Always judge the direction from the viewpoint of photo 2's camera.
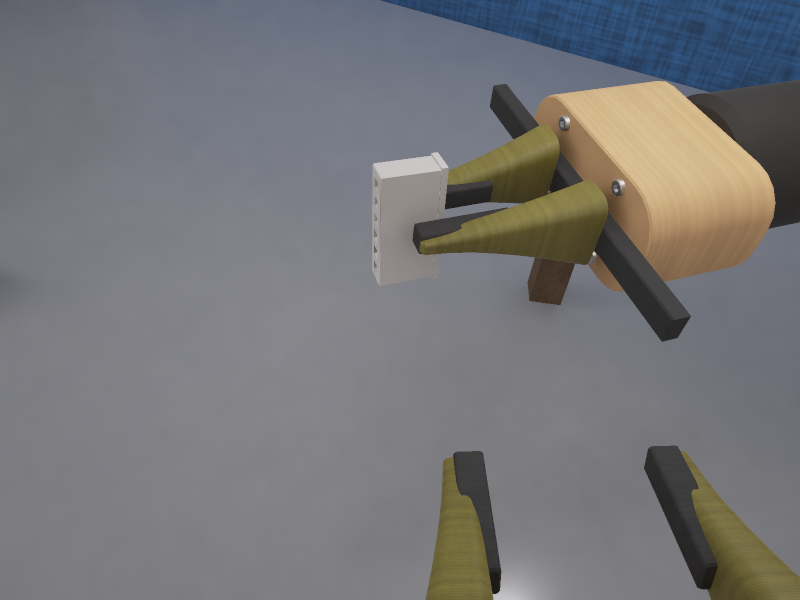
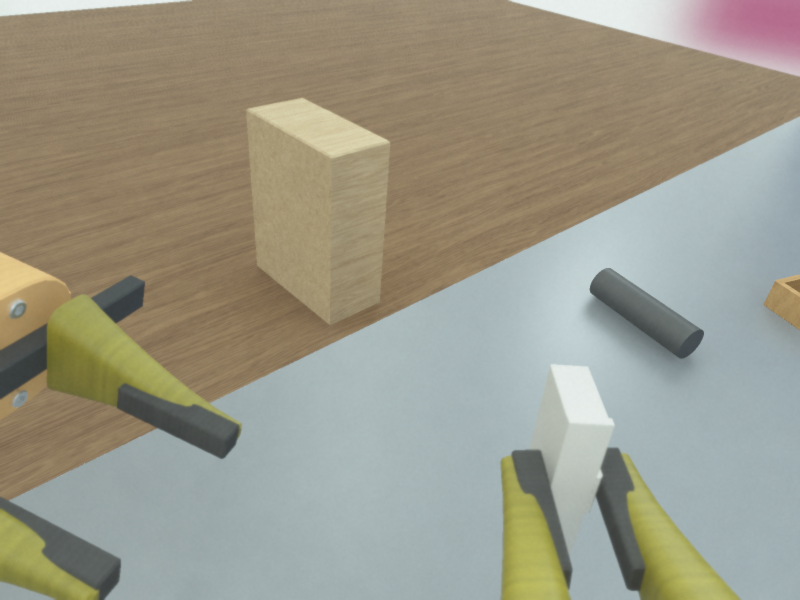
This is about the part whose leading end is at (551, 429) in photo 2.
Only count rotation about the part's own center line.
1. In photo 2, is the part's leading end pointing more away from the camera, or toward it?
Away
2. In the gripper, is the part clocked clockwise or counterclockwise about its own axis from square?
Clockwise
